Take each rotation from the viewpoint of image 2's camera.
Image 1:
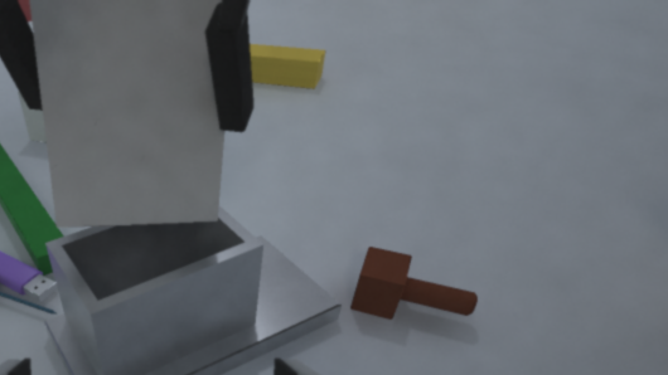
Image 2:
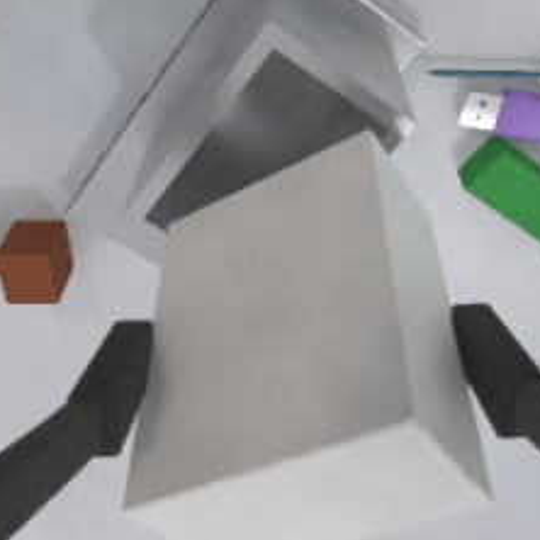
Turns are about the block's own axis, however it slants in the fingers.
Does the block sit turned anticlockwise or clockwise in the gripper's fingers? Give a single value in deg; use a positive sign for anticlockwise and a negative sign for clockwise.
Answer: 29.1
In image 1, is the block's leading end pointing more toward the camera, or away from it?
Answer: Away
